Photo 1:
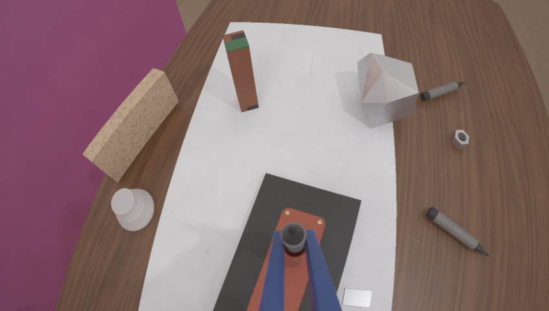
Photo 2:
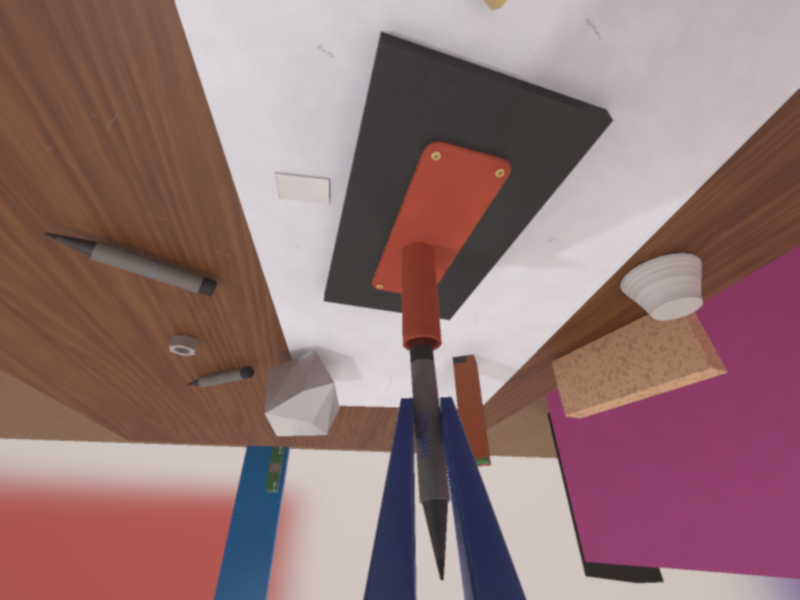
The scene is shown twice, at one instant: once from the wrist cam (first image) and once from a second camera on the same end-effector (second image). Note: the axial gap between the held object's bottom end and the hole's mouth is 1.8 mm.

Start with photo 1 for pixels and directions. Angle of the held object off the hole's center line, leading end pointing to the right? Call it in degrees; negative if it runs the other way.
2

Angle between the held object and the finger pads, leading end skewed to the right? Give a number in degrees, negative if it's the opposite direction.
2

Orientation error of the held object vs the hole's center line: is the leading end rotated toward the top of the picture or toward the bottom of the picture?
up

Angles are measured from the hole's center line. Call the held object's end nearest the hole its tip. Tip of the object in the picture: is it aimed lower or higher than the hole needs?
higher

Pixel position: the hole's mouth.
[294, 245]

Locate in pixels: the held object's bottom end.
[295, 244]

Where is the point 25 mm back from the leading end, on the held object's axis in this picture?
[294, 241]

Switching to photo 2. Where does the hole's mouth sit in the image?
[422, 344]

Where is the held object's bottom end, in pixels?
[421, 348]

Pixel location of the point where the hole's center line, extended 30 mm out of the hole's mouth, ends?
[425, 406]

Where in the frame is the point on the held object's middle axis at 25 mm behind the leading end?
[425, 397]

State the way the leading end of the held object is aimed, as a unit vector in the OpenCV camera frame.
[-0.04, -0.77, 0.64]

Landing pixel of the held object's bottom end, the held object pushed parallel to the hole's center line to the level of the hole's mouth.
[421, 345]

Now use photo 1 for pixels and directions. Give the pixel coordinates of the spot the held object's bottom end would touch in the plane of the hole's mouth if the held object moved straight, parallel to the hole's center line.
[295, 244]

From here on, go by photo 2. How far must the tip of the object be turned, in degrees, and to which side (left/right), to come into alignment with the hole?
2 degrees, right

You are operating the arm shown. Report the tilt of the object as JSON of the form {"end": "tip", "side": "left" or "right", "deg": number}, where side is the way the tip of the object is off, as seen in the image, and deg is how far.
{"end": "tip", "side": "left", "deg": 2}
